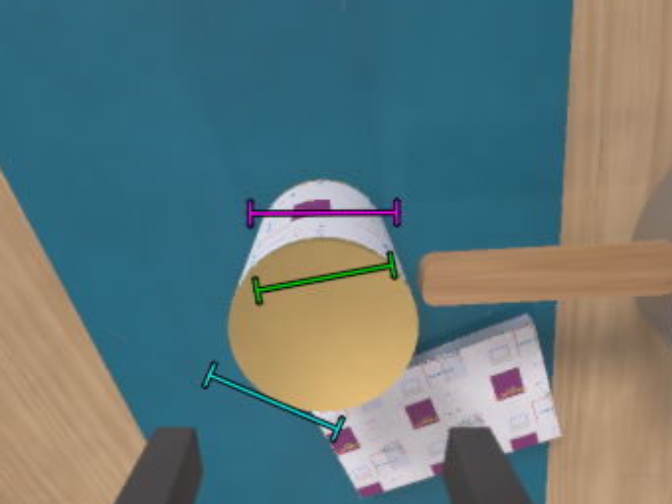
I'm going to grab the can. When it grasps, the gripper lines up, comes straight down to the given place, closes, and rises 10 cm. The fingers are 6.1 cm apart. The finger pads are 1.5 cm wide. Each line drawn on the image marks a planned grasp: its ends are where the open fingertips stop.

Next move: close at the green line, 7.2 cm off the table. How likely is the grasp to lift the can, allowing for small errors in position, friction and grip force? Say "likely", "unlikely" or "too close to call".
unlikely
